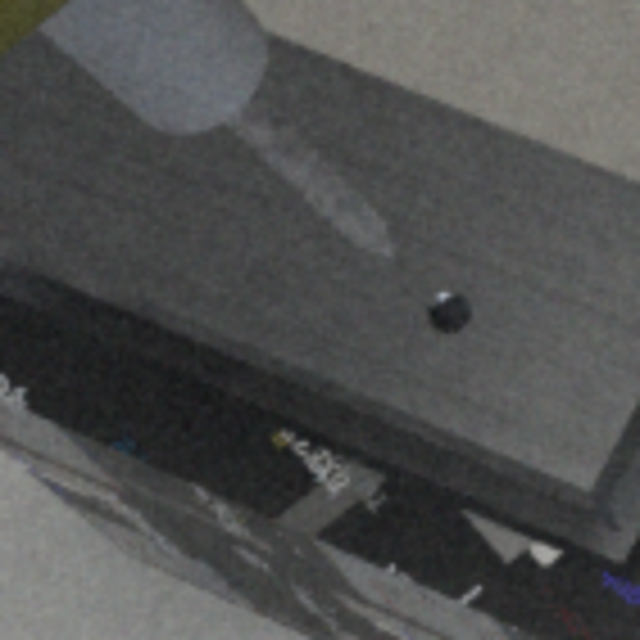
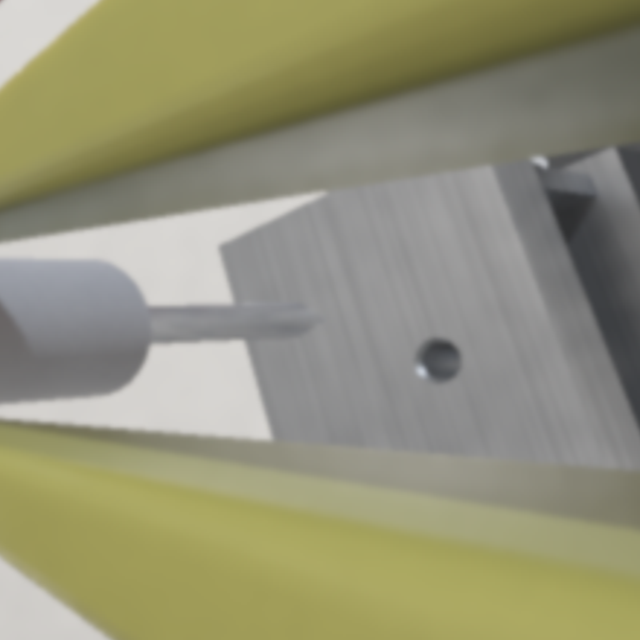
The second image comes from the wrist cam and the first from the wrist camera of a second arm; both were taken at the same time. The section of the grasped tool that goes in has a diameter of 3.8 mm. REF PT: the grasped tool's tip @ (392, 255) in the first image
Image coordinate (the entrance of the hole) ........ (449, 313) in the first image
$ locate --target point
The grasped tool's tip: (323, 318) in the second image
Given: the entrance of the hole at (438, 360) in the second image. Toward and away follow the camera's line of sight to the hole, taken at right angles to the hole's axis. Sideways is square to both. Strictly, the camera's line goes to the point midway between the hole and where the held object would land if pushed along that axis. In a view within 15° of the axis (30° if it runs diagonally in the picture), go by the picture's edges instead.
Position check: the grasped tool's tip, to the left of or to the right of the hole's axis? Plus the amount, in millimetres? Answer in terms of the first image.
left, 2.5 mm
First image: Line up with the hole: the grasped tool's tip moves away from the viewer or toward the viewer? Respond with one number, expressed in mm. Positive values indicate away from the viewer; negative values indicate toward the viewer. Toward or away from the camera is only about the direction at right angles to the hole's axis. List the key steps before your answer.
The first image: tip at (392, 255), hole at (449, 313)
The second image: tip at (323, 318), hole at (438, 360)
Let g be the gap along the axis, d the offset away from the first image's camera, and s the offset to the right in the first image
s ≈ -2.5 mm
In the first image it looks 7.6 mm out along the axis: 0.49 g + 0.87 d + 0.01 s = 7.6
In the second image it looks -3.5 mm across the axis (down is positive): 0.97 d - 0.24 s = -3.5
Solving: g = 23.1 mm, d = -4.2 mm
=> 4.2
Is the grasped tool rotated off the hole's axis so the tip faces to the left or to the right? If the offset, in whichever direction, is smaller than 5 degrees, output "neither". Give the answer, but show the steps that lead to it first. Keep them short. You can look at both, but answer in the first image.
Tip at (392, 255)
30 mm back along its center line: (243, 110)
If it were straight, that would be at (302, 92)
The difference has a component of 60.8 px to the left
At about 11.72 px/mm, that's 60.8 / 11.72 = 5.2 mm
Its tail end leans asin(5.2 / 30) = 10° that way, so its tip points to the right
=> right
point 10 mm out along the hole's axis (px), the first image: (428, 272)
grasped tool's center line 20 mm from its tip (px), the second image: (208, 323)
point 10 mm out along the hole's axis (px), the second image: (377, 355)
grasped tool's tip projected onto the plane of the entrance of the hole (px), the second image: (470, 332)
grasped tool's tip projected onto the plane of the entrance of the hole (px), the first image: (445, 352)
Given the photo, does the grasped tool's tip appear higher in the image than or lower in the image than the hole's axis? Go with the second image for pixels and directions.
higher
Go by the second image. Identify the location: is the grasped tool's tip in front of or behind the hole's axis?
in front
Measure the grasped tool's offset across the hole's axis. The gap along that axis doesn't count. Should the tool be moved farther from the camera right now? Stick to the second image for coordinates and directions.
Yes
